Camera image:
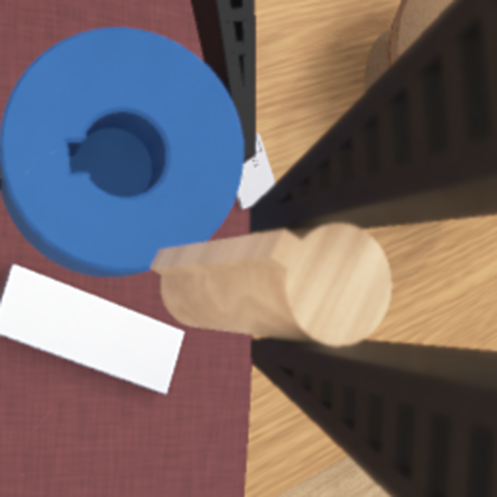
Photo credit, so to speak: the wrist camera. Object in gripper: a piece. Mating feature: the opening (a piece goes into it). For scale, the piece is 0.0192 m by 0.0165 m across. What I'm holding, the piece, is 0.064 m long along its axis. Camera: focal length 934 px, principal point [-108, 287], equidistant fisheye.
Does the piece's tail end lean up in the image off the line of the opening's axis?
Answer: no

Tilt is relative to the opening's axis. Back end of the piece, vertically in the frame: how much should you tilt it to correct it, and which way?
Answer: 2°, up

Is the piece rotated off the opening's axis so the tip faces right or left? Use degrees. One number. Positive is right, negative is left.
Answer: -4

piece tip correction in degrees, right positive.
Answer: 4

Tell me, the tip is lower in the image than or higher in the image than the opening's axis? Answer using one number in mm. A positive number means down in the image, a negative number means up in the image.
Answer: 28.9

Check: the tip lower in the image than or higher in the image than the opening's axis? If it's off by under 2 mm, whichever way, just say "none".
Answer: lower

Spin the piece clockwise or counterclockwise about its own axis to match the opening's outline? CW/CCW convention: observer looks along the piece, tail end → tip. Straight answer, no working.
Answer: counterclockwise
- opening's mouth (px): [124, 153]
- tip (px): [199, 286]
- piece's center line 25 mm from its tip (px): [242, 285]
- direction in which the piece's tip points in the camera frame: [0.02, 0.00, 1.00]
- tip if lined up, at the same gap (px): [134, 142]
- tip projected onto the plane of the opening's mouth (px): [185, 288]
